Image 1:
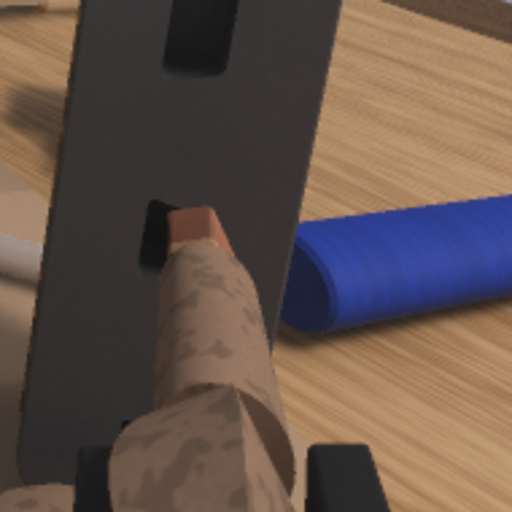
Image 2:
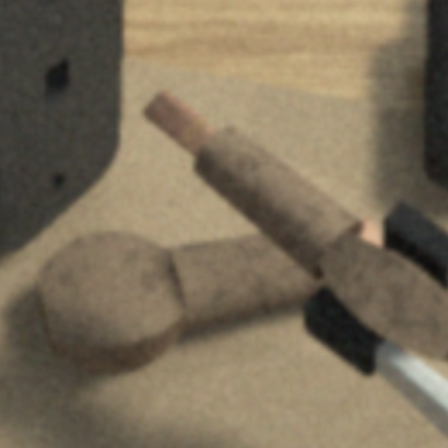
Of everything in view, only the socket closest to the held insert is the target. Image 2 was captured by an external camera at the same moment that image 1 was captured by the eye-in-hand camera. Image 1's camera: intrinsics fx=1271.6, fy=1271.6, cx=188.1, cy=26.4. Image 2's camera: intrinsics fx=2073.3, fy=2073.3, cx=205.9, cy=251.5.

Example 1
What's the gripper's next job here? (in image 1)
Tilt the held insert's tail end 5° nearer to the camera, pivoting on its tip. Roll it 32° clockwise, as seen from its tail end. Shift the held insert 5.7 mm to the left and 10.1 mm further from the camera. Then push it straight in.
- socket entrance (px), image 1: (164, 241)
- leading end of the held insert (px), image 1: (204, 240)
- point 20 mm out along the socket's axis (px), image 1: (167, 301)
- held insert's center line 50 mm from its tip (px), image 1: (227, 500)
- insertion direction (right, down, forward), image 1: [-0.04, -0.26, 0.97]
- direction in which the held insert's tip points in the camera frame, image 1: [-0.03, -0.34, 0.94]
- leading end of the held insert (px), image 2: (158, 105)
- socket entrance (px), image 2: (57, 82)
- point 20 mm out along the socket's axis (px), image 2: (133, 140)
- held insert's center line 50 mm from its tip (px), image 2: (364, 271)
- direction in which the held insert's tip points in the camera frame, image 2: [-0.75, -0.62, 0.24]
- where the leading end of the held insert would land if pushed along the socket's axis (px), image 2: (67, 37)
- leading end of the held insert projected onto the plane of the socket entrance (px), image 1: (196, 176)
